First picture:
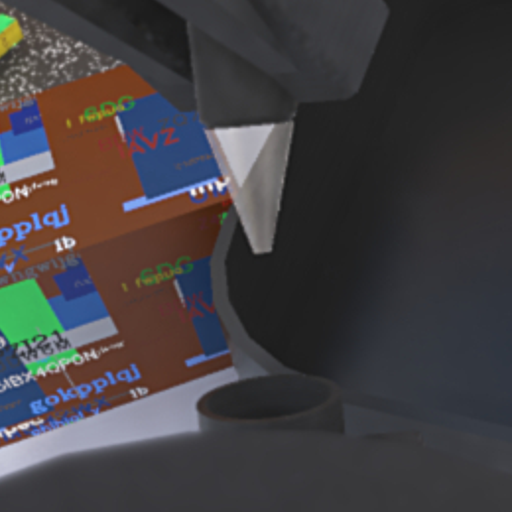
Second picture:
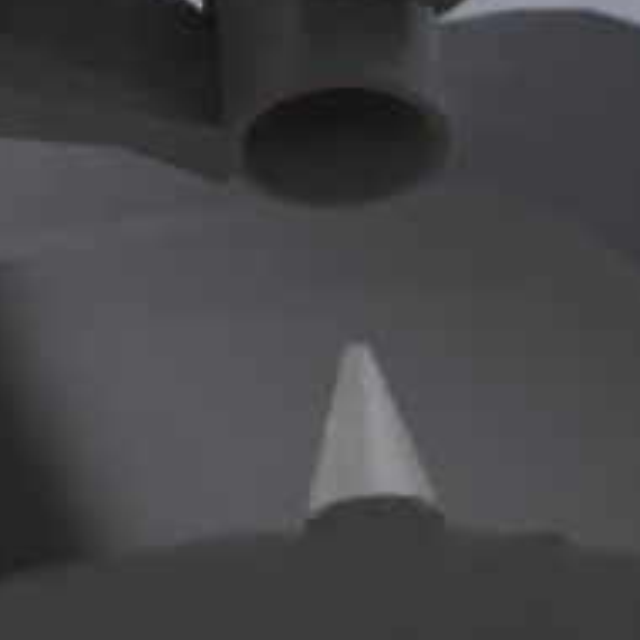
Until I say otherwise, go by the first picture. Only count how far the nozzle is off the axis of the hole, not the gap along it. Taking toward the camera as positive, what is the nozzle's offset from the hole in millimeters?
-1 mm

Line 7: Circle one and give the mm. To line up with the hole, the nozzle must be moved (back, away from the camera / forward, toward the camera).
Forward, toward the camera, 1 mm

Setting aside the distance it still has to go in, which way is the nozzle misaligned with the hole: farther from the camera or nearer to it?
Farther

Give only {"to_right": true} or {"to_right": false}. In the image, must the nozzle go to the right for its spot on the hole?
{"to_right": false}

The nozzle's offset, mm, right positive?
1 mm
